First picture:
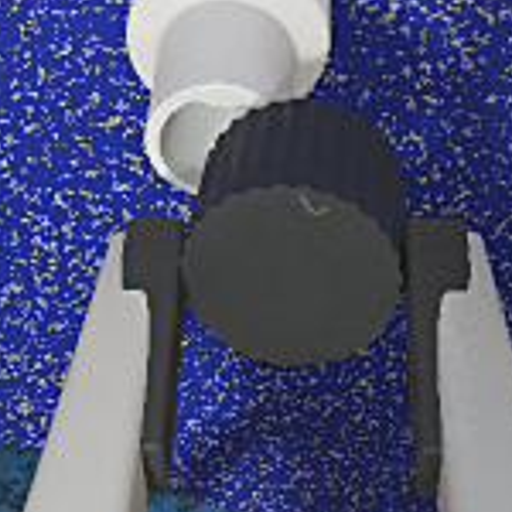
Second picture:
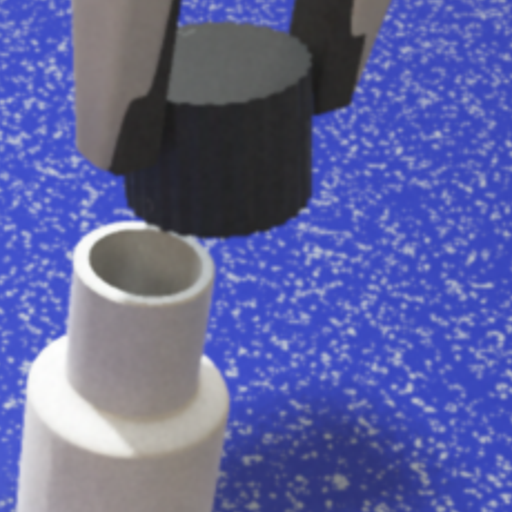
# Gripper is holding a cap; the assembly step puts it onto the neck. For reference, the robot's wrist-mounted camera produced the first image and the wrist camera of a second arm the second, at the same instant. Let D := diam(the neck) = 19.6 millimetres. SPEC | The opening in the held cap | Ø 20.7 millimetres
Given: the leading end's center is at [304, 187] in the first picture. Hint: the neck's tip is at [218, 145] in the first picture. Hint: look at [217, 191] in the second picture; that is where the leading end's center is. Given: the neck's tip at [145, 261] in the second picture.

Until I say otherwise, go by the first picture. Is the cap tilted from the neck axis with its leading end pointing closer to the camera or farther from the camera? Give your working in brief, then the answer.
Leading end at [304, 187]
10 mm back along its center line: [297, 231]
If it were straight, that would be at [303, 241]
The difference has a component of 8.8 px closer to the camera
At about 6.04 px/mm, that's 8.8 / 6.04 = 1.5 mm
Its tail end leans asin(1.5 / 10) = 9° that way, so its leading end points farther from the camera
Answer: farther
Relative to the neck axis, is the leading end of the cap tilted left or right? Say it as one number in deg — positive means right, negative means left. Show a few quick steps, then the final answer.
Leading end at [304, 187]
10 mm back along its center line: [297, 231]
If it were straight, that would be at [303, 241]
The difference has a component of 6.9 px left
At about 8.29 px/mm, that's 6.9 / 8.29 = 0.8 mm
Its tail end leans asin(0.8 / 10) = 5° that way, so its leading end points right
Answer: 5
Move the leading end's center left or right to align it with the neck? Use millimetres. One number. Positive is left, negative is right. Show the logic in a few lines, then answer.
Leading end at [304, 187], neck at [218, 145]
Gap along the axis ≈ 8.4 mm
Pushed straight on, it lands at [304, 145]
Its miss has a component of 85.8 px right
Scale that way ≈ 7.61 px/mm
Offset = 85.8 / 7.61 = 11.3 mm
Answer: 11.3
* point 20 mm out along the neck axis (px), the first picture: [209, 250]
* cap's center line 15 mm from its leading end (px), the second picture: [214, 94]
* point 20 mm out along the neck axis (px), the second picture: [160, 140]
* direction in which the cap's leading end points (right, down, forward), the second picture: [0.09, 0.87, 0.48]
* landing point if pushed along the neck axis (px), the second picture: [210, 240]
